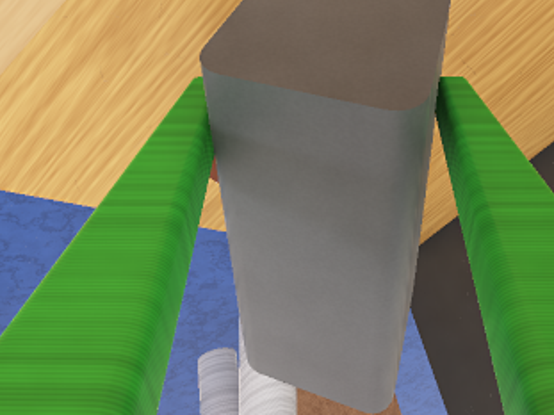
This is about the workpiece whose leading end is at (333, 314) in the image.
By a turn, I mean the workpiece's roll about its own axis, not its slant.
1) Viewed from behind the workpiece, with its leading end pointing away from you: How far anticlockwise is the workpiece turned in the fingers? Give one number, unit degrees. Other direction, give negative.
-17.3
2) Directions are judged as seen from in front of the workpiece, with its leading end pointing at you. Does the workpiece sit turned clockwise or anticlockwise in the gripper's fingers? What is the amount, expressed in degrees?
17.3° anticlockwise
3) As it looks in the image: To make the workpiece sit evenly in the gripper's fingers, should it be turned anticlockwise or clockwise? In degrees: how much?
17.3° anticlockwise
